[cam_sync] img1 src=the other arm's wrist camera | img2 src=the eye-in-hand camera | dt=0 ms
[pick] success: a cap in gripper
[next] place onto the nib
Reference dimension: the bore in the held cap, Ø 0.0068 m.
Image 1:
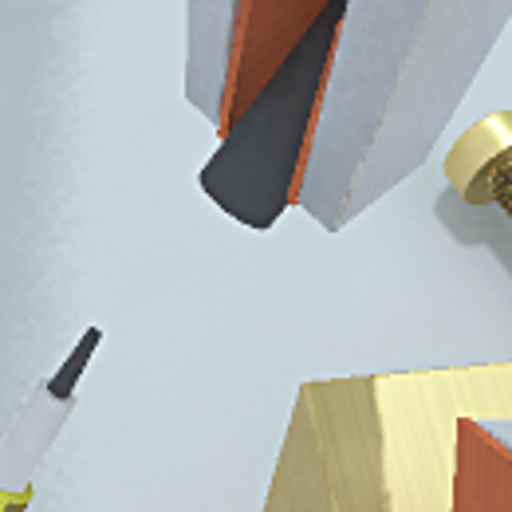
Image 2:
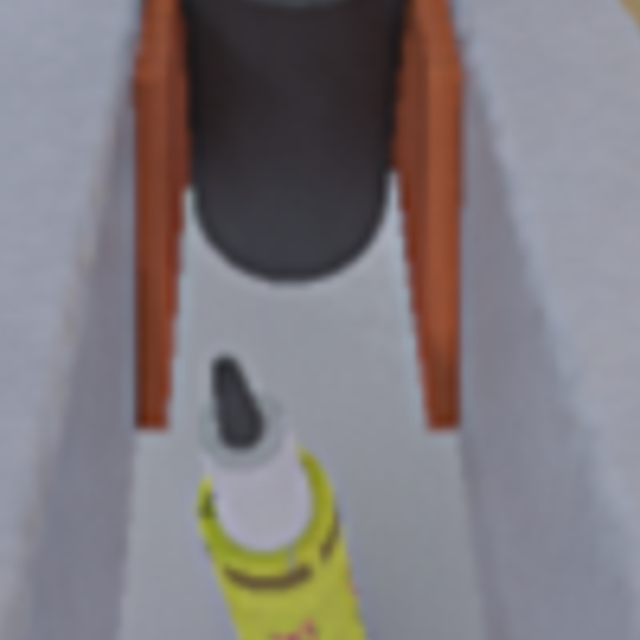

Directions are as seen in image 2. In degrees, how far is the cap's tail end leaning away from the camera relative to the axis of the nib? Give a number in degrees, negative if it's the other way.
-1.7
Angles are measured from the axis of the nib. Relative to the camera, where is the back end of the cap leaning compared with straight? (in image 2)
Toward the camera
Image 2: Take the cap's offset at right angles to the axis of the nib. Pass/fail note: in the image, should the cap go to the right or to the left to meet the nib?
To the left
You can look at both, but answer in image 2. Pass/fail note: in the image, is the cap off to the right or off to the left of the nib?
Off to the right
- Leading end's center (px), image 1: (233, 201)
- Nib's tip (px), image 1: (95, 331)
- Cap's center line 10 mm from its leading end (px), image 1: (285, 134)
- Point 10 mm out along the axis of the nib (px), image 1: (135, 267)
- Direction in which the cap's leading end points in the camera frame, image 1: [-0.54, 0.71, 0.45]
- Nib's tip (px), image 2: (225, 370)
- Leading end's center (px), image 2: (290, 193)
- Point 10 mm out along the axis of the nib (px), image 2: (206, 306)
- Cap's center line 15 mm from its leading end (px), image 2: (292, 65)
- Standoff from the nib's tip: 24.0 mm
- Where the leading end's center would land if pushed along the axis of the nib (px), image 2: (324, 359)
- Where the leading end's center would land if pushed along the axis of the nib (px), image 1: (130, 360)
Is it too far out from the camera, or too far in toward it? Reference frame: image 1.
Too far in toward the camera, 1.8 mm.
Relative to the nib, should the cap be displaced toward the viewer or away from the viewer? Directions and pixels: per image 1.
Away from the viewer
